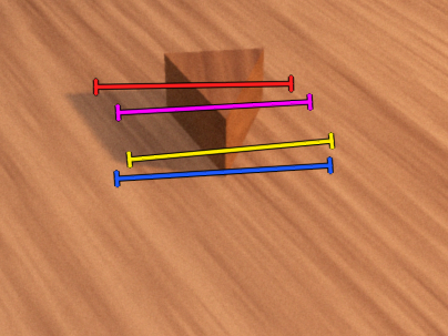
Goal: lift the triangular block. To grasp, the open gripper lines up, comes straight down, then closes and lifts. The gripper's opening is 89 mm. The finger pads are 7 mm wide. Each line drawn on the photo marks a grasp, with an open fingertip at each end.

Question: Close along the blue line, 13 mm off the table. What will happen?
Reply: The fingers miss it, and close on air.
